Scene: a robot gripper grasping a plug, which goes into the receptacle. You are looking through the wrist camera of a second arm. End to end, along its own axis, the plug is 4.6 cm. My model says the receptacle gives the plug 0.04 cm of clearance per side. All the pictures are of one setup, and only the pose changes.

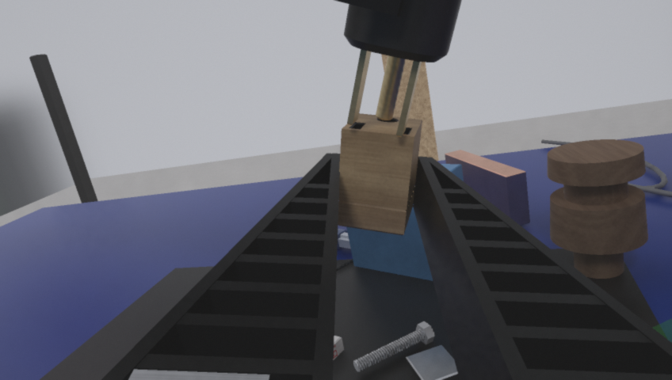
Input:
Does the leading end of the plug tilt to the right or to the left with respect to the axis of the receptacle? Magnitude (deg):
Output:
left, 7°

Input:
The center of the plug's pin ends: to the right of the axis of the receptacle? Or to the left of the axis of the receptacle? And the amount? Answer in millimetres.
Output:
left, 1.2 mm

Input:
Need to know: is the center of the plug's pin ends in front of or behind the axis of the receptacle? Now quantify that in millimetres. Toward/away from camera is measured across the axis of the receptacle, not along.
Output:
in front, 5.2 mm

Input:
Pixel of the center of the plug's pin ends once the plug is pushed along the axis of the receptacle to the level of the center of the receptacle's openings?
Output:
[379, 128]

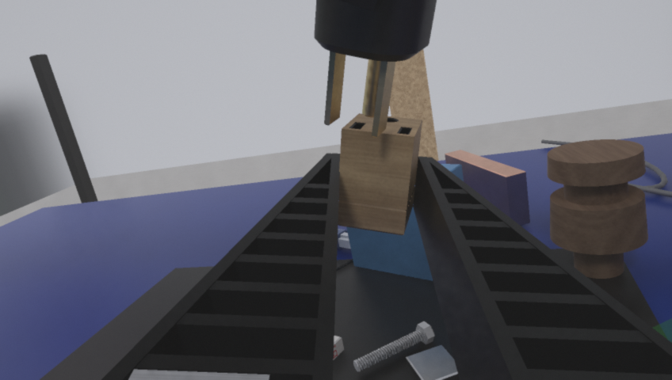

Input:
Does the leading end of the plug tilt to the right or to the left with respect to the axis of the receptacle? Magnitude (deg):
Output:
left, 3°

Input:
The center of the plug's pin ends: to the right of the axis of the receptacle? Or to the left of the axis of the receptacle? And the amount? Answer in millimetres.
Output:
left, 5.8 mm

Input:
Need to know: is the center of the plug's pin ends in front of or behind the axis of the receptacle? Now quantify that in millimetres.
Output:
in front, 8.2 mm

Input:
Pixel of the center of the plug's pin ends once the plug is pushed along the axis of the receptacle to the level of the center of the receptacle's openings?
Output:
[361, 129]

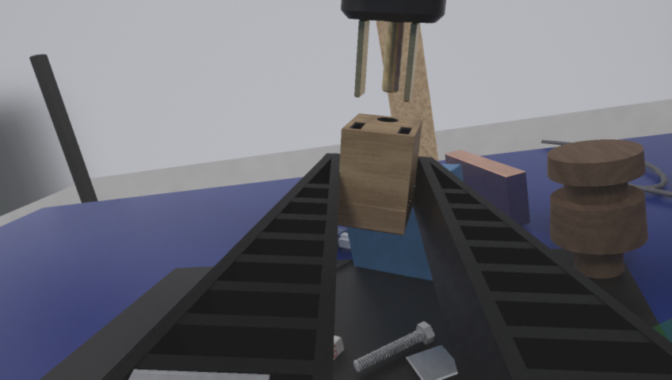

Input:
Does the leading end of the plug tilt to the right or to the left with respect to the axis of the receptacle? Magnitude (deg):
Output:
0°

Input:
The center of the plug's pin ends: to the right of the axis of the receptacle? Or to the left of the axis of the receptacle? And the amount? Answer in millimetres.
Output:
0.0 mm

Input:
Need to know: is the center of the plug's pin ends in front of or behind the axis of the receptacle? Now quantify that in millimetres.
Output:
0.0 mm

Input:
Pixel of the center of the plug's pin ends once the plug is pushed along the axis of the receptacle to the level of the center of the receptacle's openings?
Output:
[384, 124]

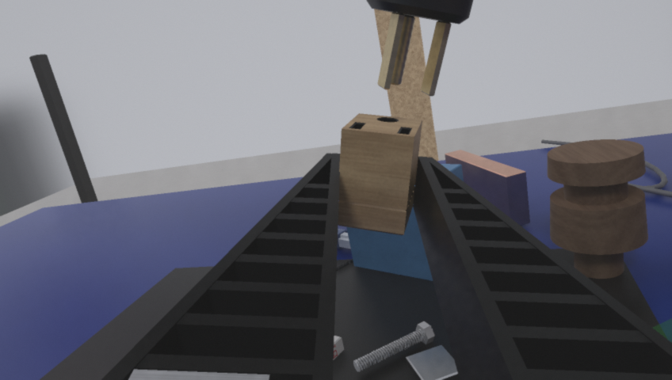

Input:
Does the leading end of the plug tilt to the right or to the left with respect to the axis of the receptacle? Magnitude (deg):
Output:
left, 7°

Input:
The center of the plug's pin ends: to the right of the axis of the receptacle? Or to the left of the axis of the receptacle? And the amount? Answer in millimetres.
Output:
right, 3.2 mm

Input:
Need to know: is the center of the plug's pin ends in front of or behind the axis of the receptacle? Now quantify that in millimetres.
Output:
behind, 5.5 mm

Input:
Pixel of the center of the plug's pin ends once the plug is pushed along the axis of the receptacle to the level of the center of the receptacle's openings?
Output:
[396, 120]

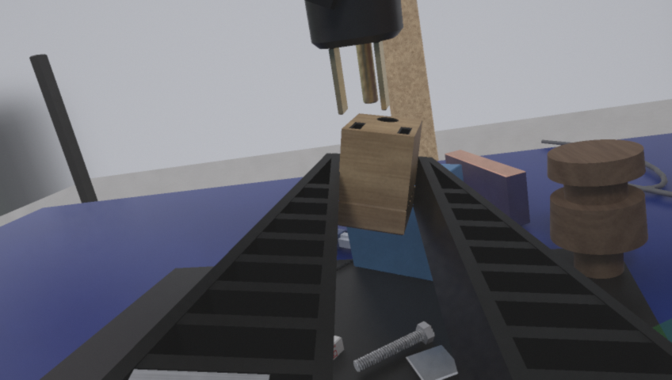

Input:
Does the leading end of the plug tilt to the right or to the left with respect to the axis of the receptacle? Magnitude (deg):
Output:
right, 11°

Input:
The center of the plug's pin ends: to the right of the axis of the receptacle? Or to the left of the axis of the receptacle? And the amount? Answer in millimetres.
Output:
left, 5.1 mm

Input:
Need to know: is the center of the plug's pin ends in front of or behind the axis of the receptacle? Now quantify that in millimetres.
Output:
behind, 14.1 mm

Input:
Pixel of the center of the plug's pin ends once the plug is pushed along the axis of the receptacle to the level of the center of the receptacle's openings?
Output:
[367, 112]

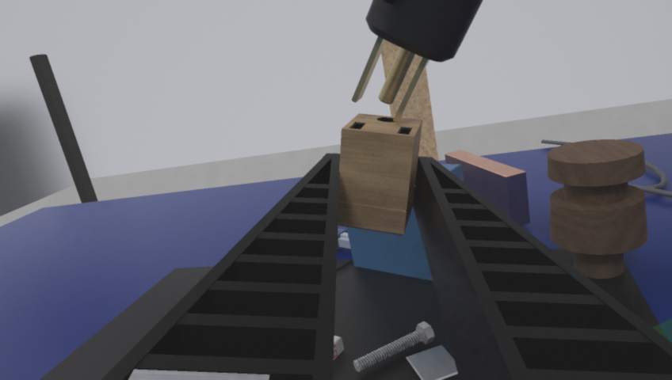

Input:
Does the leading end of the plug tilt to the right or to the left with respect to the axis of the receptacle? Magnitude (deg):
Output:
left, 19°

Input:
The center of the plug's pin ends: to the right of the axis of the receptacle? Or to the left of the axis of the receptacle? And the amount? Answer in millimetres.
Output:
left, 1.4 mm

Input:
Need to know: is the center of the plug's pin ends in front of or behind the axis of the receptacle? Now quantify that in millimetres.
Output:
behind, 7.8 mm

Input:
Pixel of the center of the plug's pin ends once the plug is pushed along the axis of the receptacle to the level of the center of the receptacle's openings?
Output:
[379, 117]

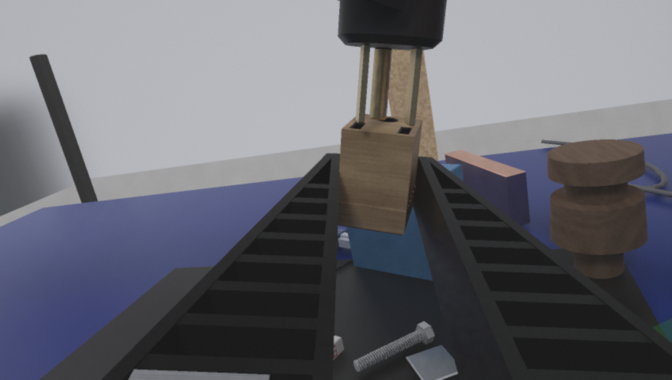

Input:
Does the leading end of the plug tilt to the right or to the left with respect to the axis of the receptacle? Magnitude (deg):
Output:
0°

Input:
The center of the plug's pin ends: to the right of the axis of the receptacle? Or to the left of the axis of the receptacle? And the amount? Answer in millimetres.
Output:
left, 0.8 mm

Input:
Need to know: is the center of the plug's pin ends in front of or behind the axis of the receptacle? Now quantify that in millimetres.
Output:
in front, 5.2 mm

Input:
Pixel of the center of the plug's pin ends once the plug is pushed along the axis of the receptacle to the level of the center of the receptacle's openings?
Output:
[380, 128]

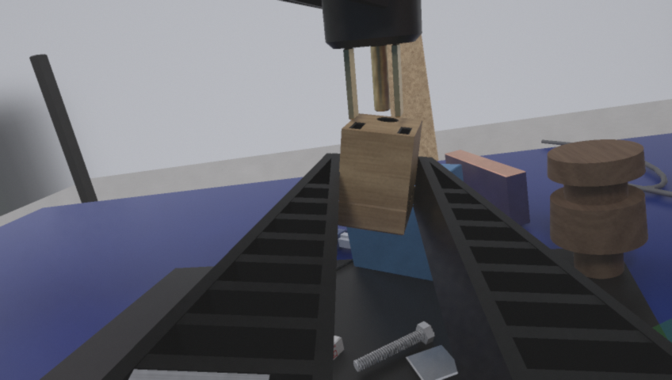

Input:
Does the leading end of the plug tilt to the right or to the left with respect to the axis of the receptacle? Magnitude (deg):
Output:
right, 8°

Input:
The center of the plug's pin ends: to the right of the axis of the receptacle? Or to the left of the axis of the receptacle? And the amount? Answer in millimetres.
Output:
left, 1.6 mm

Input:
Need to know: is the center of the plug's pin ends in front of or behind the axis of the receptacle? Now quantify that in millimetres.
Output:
behind, 6.0 mm

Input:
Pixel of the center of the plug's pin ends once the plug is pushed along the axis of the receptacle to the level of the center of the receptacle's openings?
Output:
[378, 118]
